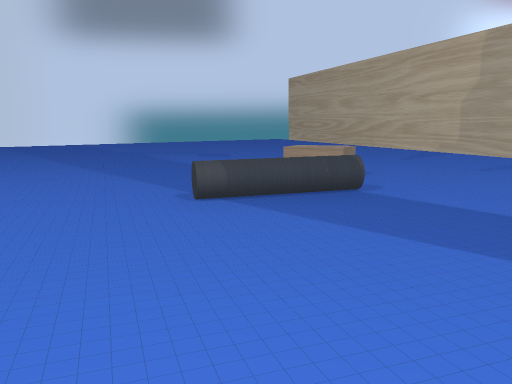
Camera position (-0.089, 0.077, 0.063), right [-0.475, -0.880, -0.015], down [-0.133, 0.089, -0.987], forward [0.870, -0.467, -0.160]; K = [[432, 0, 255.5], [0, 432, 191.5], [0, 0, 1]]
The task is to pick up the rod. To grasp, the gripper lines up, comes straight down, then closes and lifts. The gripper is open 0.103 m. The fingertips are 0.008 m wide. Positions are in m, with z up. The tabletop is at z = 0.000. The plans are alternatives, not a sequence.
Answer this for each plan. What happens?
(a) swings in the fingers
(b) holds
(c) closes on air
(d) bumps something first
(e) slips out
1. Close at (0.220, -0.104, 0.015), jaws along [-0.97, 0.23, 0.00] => b
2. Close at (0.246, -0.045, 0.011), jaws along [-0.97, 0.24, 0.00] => b
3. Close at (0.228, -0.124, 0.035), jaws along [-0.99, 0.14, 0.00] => c
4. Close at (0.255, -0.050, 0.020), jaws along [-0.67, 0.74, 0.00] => e
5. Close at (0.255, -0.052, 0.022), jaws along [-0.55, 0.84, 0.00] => e
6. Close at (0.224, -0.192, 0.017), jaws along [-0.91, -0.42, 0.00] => e
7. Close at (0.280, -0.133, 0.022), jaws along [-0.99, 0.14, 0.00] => d
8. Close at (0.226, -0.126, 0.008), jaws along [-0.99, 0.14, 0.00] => b
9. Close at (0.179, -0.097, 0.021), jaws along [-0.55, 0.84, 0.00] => d
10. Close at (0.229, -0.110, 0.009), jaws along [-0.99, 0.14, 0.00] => b
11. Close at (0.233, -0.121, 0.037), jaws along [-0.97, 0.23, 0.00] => c
